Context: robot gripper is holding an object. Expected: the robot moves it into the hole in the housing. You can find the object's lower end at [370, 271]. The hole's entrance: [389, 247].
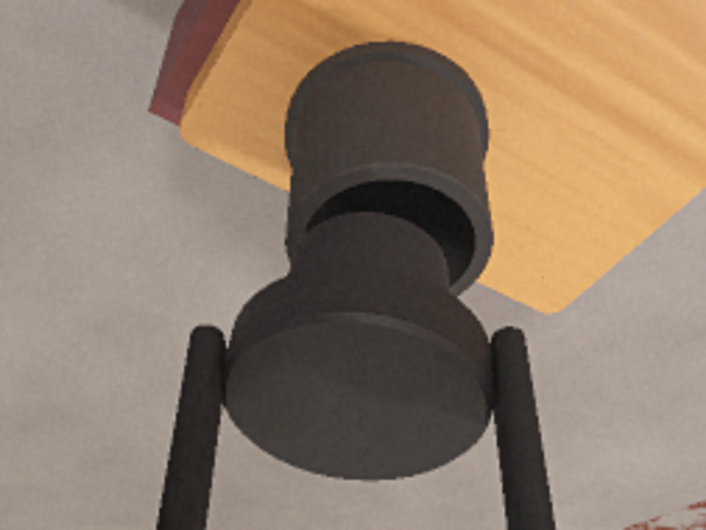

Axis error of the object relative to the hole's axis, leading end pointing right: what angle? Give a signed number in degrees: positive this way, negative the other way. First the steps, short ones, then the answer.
Leading end at [370, 271]
30 mm back along its center line: [355, 409]
If it were straight, that would be at [370, 410]
The difference has a component of 15.5 px left
At about 6.59 px/mm, that's 15.5 / 6.59 = 2.4 mm
Its tail end leans asin(2.4 / 30) = 5° that way, so its leading end points right
Answer: 5

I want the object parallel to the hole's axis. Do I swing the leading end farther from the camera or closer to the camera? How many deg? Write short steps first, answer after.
If it were straight, the object would be seen about 45° from end-on
It's seen about 45° from end-on
Its tail end leans 45 - 45 = 0°
Answer: 0°

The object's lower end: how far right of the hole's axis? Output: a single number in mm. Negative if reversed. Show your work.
Leading end at [370, 271], hole at [389, 247]
Gap along the axis ≈ 3.2 mm
Pushed straight in, it lands at [370, 258]
Its miss has a component of 19.6 px left
Scale that way ≈ 5.69 px/mm
Offset = 19.6 / 5.69 = 3.4 mm
Answer: -3.4

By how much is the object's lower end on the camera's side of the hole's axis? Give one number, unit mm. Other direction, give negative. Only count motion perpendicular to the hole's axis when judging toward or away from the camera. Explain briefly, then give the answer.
Leading end at [370, 271], hole at [389, 247]
Gap along the axis ≈ 3.2 mm
Pushed straight in, it lands at [370, 258]
Its miss has a component of 10.9 px farther from the camera
Scale that way ≈ 4.13 px/mm
Offset = 10.9 / 4.13 = 2.6 mm
Answer: -2.6

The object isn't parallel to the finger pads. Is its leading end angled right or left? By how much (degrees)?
5° right
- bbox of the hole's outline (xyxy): [303, 179, 475, 305]
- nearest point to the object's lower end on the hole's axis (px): [389, 259]
